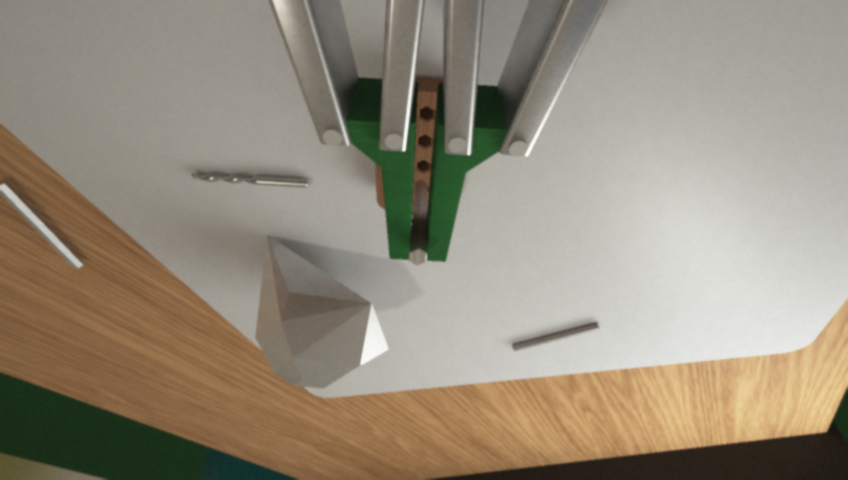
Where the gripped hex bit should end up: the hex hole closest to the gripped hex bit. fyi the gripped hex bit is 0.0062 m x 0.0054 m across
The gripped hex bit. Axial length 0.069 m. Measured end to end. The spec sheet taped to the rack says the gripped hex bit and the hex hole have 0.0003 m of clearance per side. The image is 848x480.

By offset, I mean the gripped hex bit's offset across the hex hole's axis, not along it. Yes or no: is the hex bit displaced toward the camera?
No
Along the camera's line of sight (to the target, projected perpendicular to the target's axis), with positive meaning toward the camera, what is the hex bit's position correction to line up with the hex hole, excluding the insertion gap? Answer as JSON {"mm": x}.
{"mm": 2.0}
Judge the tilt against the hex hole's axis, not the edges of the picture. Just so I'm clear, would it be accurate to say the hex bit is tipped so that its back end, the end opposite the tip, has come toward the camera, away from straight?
Yes
